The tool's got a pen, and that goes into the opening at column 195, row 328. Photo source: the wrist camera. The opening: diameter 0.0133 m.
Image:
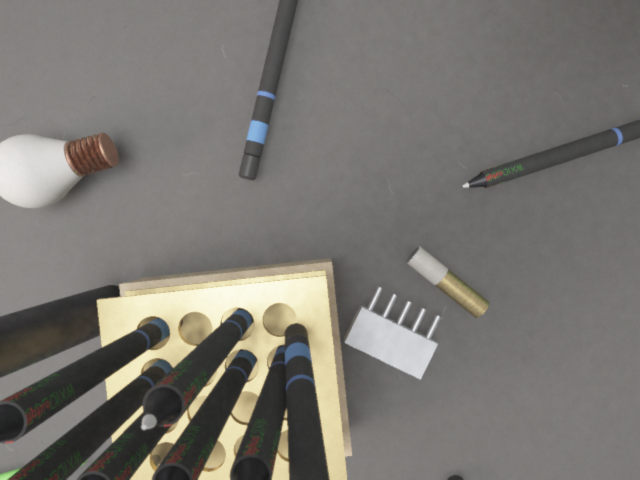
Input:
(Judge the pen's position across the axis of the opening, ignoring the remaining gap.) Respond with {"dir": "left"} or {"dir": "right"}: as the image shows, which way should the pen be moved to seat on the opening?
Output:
{"dir": "left"}
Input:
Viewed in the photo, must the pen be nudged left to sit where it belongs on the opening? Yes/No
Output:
Yes
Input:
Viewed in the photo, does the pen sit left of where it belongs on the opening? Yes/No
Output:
No
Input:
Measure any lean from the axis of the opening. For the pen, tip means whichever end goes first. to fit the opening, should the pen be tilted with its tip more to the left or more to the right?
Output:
right
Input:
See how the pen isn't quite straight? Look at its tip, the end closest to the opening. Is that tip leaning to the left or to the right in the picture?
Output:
Left
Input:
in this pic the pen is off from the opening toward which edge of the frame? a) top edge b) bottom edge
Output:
b
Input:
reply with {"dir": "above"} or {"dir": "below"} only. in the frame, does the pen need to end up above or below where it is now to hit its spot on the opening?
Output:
{"dir": "above"}
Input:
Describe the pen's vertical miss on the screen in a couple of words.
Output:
Too far down
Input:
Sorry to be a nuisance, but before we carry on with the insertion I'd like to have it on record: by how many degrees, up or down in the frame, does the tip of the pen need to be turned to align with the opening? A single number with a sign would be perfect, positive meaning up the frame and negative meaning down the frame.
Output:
-11°
